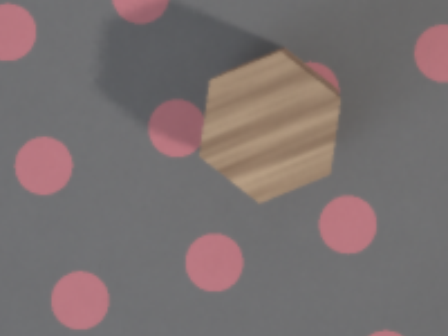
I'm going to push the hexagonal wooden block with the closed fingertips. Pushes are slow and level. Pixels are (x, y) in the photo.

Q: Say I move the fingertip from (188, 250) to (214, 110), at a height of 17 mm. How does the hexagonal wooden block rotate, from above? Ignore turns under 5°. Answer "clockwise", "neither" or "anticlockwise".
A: clockwise
